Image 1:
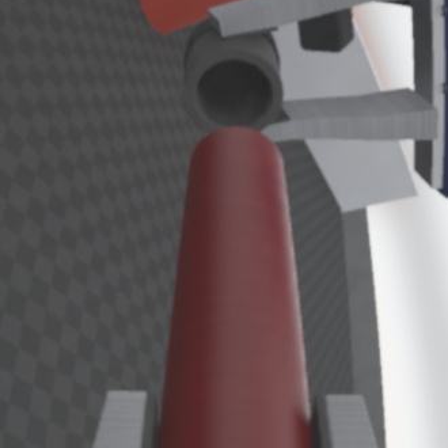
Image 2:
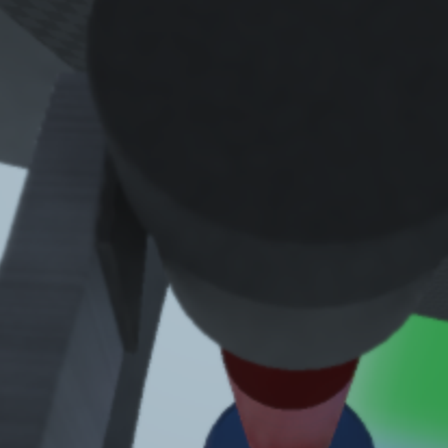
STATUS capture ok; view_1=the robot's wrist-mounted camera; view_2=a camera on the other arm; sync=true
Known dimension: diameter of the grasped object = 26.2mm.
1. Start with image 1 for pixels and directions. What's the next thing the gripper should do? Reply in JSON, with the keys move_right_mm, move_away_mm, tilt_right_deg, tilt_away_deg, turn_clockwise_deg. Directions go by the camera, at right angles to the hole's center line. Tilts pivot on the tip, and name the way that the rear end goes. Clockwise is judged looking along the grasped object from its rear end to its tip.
{"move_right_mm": 0.0, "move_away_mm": -0.2, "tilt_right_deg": 1, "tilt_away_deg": -1, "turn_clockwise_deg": 0}
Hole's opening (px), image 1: [233, 95]
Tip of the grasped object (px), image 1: [236, 167]
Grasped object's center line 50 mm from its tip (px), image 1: [235, 281]
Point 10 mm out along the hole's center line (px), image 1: [233, 105]
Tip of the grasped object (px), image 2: [291, 340]
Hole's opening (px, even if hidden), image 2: [298, 235]
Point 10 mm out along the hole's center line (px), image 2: [296, 260]
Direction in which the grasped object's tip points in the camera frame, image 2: [0.00, -0.46, -0.89]
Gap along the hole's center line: 0.0558 m
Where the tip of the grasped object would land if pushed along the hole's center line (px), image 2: [300, 235]
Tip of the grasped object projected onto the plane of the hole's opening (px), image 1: [233, 95]

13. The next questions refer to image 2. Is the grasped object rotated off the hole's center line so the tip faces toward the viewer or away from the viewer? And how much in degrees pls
Toward, 1.3°

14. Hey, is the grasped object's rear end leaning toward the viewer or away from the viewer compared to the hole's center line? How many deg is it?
Away, 1.3°
